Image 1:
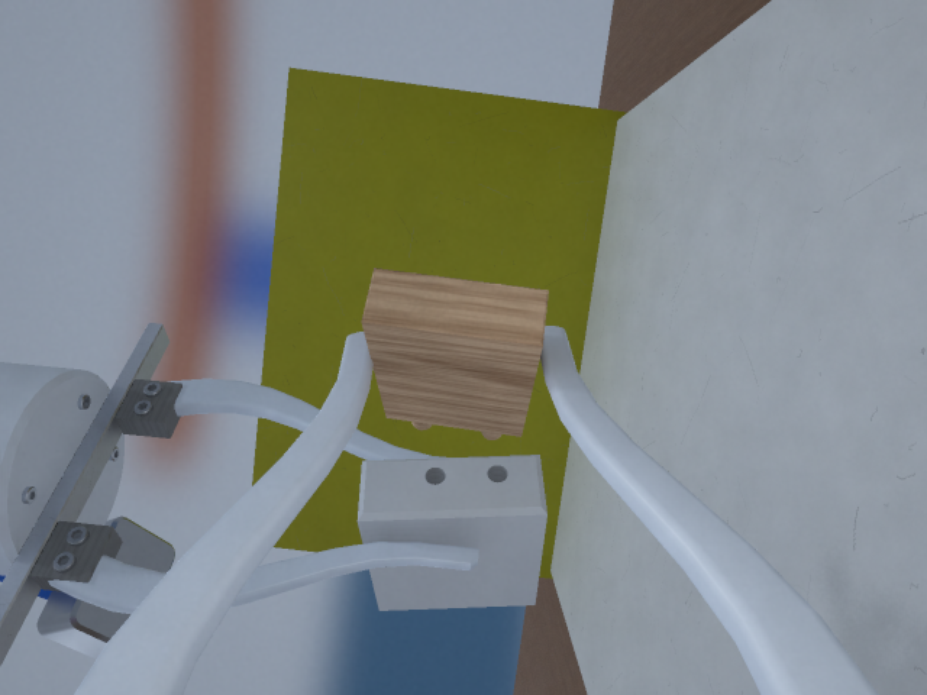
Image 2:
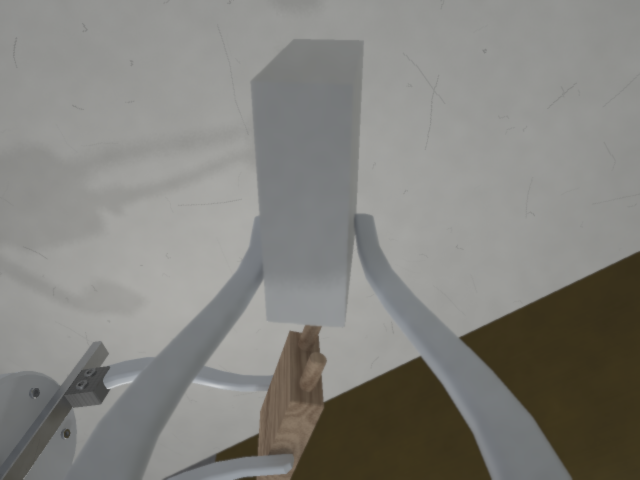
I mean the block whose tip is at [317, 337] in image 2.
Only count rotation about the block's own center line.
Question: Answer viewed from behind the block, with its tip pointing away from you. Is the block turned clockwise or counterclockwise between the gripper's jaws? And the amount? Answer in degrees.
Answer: Clockwise, 10°
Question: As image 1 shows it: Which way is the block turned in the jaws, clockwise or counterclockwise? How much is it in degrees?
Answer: Clockwise, 10°
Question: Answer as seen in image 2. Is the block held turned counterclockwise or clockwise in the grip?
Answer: Counterclockwise
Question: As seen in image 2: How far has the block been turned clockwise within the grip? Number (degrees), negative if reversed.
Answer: -10
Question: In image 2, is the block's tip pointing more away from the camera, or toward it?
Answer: Toward
